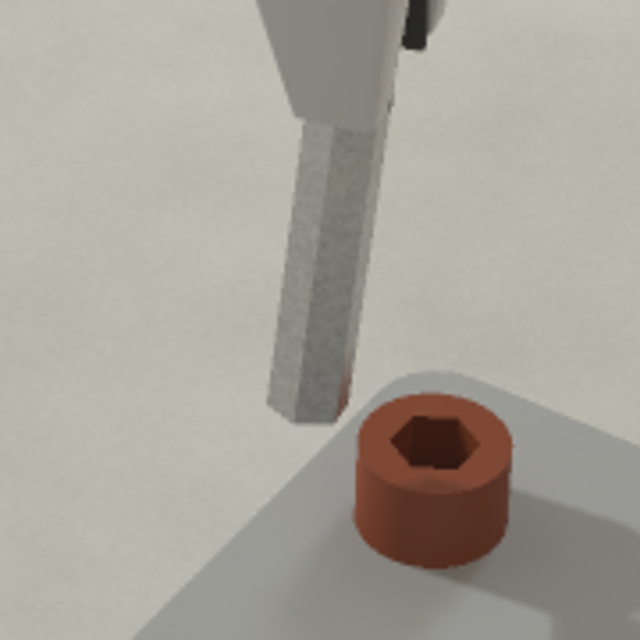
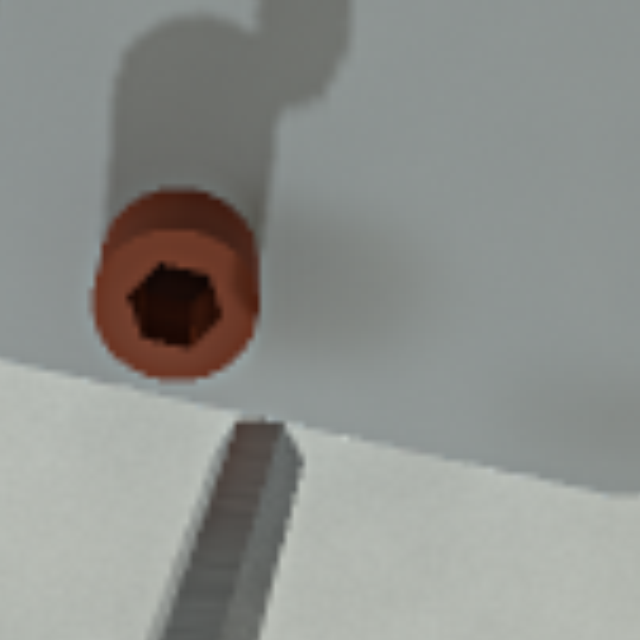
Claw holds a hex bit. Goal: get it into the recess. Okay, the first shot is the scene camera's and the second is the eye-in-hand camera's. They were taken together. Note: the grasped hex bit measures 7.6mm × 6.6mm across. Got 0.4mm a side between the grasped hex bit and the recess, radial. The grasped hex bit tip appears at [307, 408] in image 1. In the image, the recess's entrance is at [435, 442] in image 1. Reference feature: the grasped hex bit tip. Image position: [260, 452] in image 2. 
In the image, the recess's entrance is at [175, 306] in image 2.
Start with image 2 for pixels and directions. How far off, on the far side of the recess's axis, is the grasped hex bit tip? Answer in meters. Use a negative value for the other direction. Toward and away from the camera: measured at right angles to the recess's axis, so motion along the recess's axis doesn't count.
0.010
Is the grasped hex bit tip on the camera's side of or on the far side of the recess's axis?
far side
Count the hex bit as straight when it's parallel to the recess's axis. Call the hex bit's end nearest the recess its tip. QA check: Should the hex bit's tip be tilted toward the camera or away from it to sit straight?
The tip should be tilted 2° toward the camera.
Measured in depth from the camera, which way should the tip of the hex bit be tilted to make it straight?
Toward the camera
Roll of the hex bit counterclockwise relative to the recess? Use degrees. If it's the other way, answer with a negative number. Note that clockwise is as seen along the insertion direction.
13
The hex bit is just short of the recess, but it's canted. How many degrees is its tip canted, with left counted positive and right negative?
-9°
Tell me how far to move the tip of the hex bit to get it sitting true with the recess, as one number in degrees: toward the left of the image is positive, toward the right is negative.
9°
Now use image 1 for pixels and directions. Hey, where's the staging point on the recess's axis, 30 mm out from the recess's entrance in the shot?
[449, 182]
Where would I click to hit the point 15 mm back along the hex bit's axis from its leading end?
[326, 266]
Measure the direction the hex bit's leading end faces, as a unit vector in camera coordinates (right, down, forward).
[-0.12, 0.88, 0.47]
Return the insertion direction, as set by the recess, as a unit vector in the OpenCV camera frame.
[-0.02, 0.81, 0.58]
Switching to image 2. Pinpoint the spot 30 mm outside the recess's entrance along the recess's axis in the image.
[156, 500]
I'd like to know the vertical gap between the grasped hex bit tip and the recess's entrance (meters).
0.007
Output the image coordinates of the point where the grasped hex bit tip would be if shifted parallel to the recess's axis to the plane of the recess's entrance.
[259, 411]
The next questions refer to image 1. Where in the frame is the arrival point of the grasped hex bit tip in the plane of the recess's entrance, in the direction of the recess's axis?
[305, 465]
